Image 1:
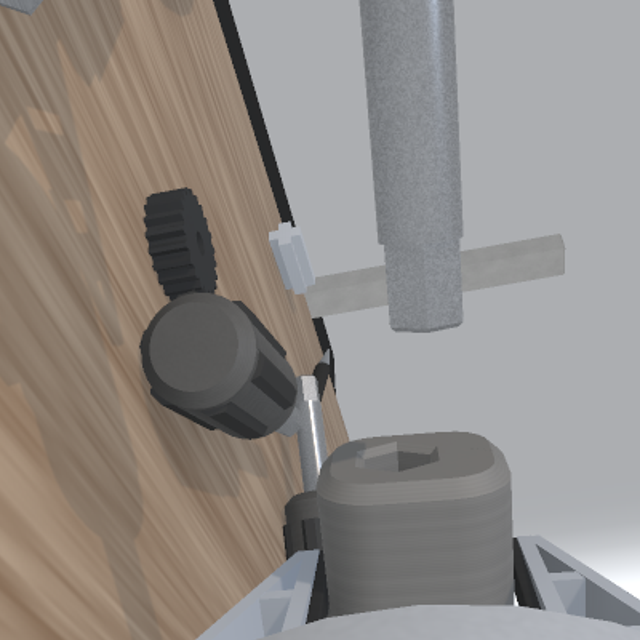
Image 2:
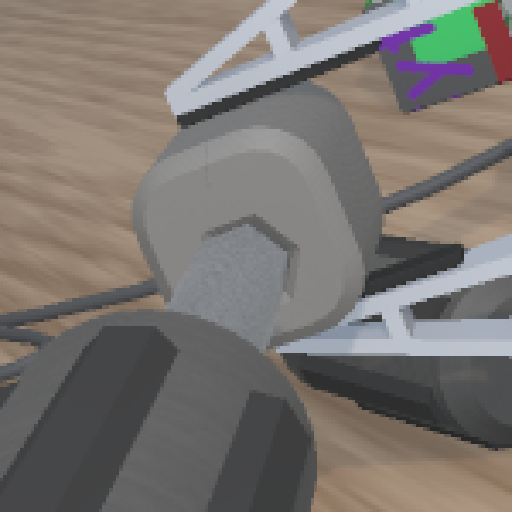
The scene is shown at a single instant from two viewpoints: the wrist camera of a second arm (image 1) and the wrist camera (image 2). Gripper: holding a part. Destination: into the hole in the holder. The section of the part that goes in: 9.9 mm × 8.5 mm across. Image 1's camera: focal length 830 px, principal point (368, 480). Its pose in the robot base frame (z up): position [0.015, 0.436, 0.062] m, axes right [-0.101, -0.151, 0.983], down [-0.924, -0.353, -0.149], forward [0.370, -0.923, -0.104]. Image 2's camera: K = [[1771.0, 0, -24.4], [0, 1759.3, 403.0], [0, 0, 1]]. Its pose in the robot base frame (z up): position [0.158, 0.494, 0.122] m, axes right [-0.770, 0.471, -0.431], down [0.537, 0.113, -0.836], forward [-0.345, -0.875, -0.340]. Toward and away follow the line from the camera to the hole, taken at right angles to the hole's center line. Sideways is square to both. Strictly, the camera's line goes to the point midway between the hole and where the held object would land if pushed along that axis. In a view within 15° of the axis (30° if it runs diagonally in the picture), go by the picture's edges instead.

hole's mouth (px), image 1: (396, 456)
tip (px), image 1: (425, 325)
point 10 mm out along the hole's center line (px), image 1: (391, 382)
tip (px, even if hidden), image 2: (243, 268)
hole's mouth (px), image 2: (247, 266)
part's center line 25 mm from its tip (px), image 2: (201, 358)
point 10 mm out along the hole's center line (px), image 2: (231, 297)
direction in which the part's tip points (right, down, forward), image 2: [0.28, -0.39, 0.88]
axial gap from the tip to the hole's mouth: 17.8 mm
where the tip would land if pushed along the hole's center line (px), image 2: (270, 214)
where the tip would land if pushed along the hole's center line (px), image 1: (434, 465)

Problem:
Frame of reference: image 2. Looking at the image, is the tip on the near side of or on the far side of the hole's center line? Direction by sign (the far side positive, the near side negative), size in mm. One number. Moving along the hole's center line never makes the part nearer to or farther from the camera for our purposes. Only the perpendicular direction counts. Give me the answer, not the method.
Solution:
-6.7

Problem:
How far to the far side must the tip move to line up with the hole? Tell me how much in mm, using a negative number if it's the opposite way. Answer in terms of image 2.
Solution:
6.7

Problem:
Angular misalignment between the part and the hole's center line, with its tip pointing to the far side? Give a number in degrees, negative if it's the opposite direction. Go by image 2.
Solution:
1

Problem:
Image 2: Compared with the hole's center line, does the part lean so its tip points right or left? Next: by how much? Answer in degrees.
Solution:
1 degree left

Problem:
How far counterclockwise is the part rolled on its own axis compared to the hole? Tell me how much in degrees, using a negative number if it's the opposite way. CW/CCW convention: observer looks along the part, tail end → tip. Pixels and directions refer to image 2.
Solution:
1
